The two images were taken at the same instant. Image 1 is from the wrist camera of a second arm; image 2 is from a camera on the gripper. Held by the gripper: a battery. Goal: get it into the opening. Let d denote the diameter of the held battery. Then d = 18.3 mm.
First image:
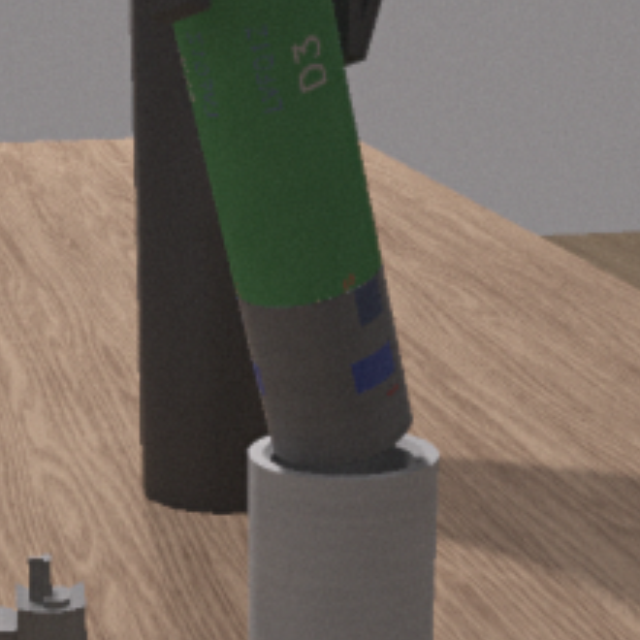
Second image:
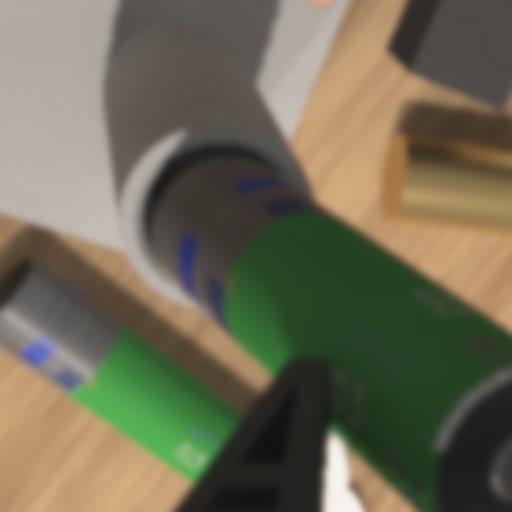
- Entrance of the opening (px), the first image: (343, 452)
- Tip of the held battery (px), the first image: (342, 433)
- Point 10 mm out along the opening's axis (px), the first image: (344, 376)
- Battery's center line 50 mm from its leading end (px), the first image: (261, 56)
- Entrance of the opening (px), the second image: (219, 218)
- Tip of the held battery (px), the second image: (221, 226)
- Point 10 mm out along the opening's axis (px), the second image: (228, 246)
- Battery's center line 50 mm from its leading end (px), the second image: (429, 391)
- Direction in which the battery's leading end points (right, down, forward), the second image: [-0.53, -0.34, 0.78]
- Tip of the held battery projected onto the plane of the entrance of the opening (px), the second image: (219, 220)
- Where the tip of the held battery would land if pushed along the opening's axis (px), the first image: (342, 451)
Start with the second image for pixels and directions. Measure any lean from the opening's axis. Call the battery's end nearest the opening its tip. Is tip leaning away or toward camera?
toward
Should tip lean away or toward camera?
away
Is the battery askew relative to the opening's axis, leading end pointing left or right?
Left
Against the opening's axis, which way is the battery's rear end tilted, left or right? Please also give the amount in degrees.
Right, 16°
